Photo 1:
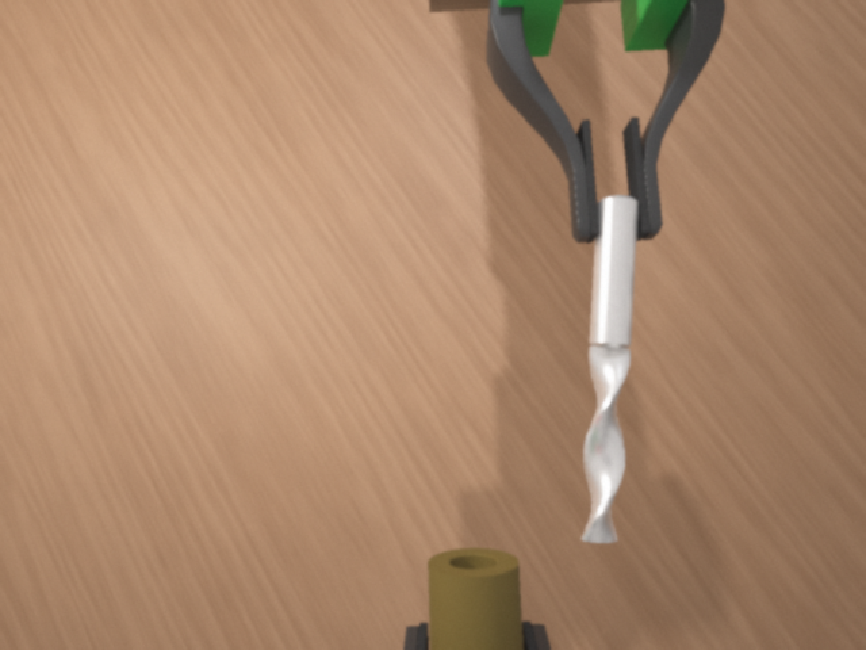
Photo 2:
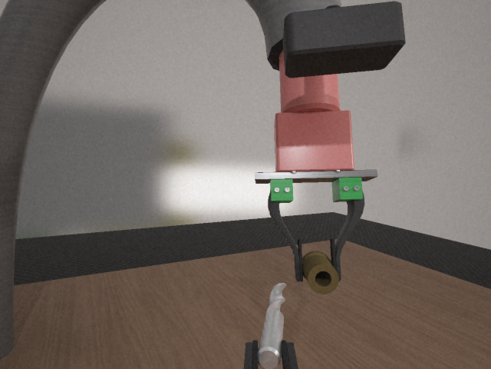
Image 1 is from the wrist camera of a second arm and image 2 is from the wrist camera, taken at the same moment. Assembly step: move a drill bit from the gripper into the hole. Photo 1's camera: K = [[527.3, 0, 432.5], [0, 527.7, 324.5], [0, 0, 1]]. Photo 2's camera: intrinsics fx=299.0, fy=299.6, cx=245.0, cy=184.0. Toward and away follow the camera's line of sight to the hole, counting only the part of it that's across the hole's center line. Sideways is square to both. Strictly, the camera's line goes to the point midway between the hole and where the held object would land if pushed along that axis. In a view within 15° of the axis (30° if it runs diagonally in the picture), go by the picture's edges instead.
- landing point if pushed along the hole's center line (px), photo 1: (600, 553)

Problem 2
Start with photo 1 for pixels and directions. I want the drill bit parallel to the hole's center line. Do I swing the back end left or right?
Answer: left

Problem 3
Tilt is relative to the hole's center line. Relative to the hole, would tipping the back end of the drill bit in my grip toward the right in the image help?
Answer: No
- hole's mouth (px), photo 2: (323, 279)
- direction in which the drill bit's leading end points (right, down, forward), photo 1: [-0.08, 0.99, -0.09]
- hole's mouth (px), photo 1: (473, 561)
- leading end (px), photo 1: (599, 539)
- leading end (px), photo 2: (279, 286)

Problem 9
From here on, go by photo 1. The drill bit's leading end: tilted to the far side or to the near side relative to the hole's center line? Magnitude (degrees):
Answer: far side, 1°

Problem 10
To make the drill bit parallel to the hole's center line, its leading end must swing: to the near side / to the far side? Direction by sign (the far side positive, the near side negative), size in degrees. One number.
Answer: -1
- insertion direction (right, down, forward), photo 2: [0.05, -0.05, 1.00]
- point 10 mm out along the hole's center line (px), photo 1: (471, 518)
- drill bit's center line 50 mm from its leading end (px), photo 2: (274, 319)

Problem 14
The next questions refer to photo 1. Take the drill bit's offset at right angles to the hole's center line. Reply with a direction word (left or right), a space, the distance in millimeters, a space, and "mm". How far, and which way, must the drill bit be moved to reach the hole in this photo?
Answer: left 30.7 mm

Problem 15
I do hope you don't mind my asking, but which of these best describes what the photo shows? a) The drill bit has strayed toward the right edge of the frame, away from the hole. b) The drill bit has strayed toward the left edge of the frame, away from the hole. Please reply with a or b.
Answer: a
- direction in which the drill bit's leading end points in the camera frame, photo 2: [0.16, -0.02, 0.99]
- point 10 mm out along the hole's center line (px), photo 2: (326, 284)
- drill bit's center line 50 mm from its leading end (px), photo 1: (610, 338)

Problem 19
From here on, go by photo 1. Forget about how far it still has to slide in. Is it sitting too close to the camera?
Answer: No

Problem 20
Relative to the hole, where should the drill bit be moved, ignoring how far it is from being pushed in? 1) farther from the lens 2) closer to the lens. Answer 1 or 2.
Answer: 2
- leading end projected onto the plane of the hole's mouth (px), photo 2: (278, 285)
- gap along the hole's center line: 3.3 mm

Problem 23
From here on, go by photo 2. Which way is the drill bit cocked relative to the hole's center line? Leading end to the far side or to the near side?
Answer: far side

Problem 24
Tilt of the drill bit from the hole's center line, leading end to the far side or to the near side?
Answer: far side

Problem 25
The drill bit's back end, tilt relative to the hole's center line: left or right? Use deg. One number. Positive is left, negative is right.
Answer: 6

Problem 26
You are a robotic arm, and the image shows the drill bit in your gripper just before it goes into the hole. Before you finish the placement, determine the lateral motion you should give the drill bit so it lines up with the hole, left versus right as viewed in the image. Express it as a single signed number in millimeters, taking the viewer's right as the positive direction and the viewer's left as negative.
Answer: +31.1 mm

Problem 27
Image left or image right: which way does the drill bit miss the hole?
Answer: Image left
